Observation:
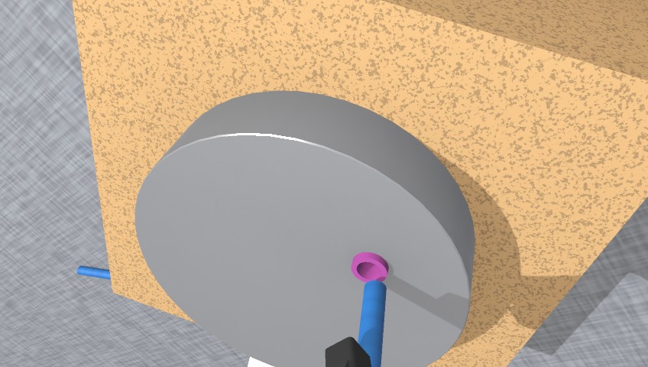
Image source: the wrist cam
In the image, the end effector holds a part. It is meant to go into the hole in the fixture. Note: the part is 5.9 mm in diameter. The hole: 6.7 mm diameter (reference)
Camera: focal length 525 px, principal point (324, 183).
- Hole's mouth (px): (368, 271)
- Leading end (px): (375, 287)
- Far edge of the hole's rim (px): (366, 278)
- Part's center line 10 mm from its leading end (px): (372, 317)
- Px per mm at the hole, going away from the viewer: 2.5
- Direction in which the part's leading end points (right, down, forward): [0.15, -0.59, 0.79]
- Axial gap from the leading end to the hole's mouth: 2.6 mm
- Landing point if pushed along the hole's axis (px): (377, 279)
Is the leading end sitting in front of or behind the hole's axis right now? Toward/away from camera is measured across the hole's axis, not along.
Behind
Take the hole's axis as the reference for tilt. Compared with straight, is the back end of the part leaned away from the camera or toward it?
Toward the camera
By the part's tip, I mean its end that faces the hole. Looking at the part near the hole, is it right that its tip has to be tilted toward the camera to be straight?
Yes
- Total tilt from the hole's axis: 8 degrees
